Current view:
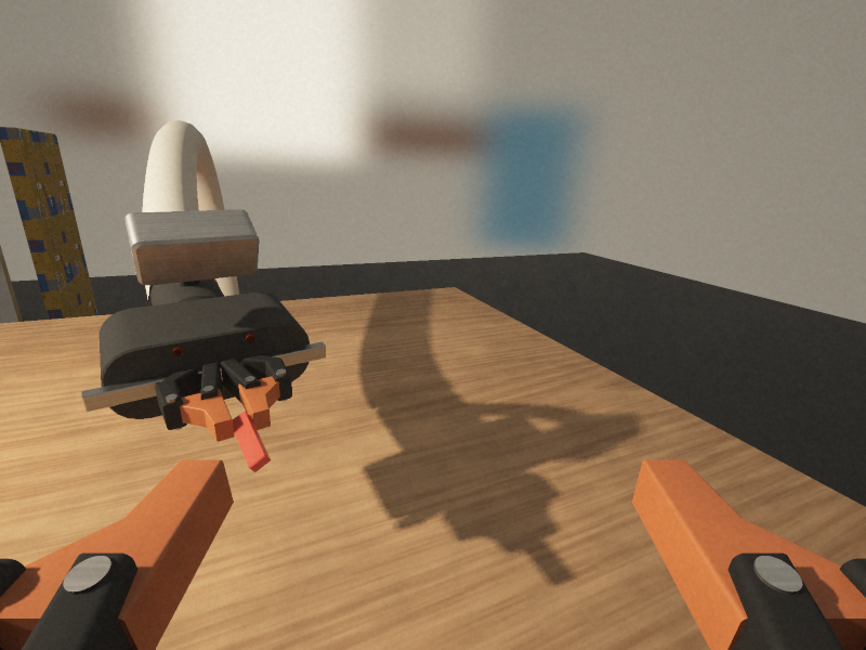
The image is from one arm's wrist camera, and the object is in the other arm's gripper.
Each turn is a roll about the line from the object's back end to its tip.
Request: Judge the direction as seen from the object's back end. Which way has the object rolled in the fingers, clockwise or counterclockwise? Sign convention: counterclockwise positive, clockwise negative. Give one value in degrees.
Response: -29
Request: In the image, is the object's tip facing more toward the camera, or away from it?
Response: Toward
